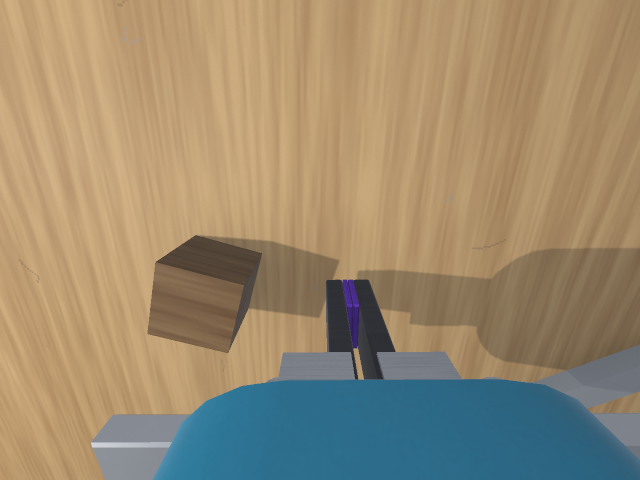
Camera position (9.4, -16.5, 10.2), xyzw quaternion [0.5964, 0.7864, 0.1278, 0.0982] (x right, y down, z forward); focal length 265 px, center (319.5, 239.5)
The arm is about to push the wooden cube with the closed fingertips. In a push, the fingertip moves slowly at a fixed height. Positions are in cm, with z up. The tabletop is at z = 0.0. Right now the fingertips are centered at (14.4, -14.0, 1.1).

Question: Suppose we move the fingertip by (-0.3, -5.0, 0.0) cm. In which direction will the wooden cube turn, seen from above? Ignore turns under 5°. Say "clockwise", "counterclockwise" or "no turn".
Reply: counterclockwise

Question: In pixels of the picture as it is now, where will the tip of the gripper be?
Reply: (221, 259)

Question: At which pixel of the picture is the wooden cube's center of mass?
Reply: (210, 289)

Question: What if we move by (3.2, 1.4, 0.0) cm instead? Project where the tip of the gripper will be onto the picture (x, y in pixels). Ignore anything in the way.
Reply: (356, 368)

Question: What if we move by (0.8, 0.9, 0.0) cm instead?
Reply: (361, 320)

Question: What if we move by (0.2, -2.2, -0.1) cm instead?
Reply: (291, 287)
